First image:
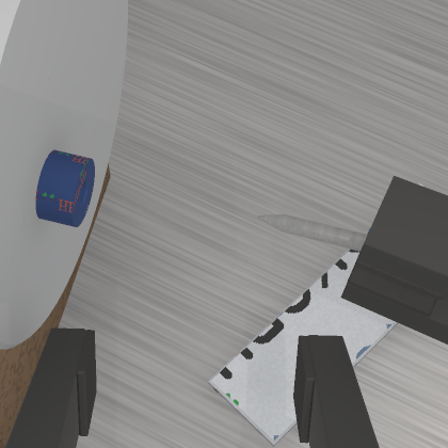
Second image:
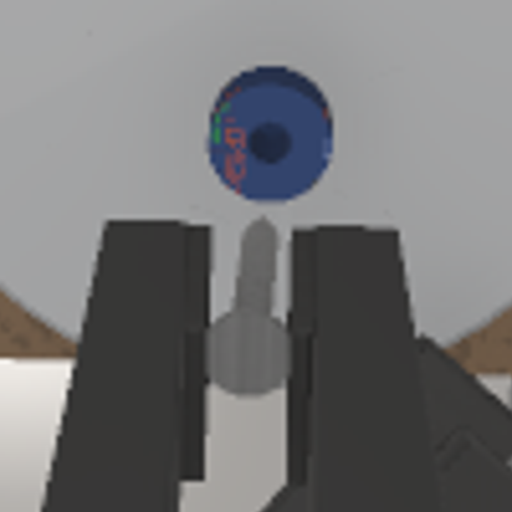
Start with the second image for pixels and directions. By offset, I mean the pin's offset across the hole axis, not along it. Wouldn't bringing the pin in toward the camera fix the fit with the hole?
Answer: No
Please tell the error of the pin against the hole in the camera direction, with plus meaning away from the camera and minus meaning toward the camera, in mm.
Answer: -3.1 mm
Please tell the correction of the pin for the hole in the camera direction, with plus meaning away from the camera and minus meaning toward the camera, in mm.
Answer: +3.1 mm
